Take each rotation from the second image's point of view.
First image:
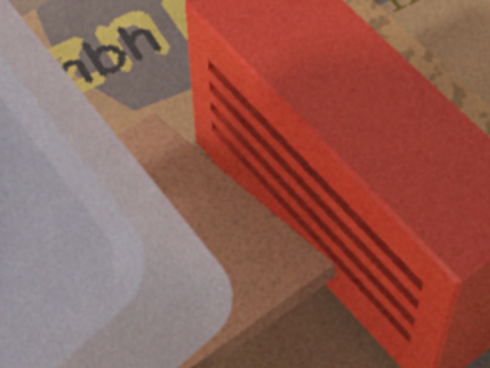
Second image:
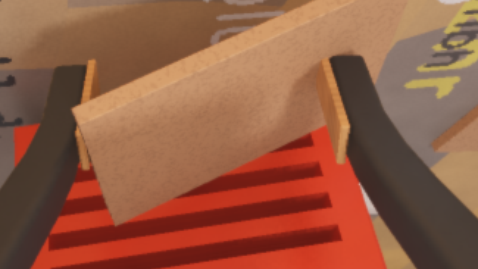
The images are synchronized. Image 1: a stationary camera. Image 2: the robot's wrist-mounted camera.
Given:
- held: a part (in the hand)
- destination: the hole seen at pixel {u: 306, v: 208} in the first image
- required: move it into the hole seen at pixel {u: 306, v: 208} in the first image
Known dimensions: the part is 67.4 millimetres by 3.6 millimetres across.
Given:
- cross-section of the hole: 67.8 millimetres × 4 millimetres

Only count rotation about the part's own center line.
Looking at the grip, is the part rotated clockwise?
No
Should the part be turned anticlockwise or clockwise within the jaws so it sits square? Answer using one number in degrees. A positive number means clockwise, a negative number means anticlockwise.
+25
